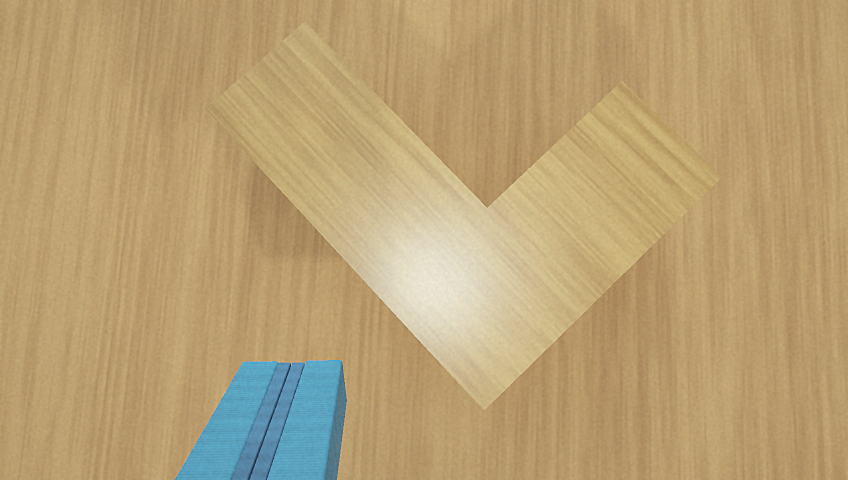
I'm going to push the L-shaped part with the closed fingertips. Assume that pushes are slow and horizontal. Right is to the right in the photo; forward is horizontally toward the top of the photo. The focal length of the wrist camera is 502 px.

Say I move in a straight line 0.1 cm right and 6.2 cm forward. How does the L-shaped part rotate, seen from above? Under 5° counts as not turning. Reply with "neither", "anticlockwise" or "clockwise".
clockwise

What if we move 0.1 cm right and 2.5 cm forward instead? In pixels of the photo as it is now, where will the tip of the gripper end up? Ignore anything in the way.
(306, 248)
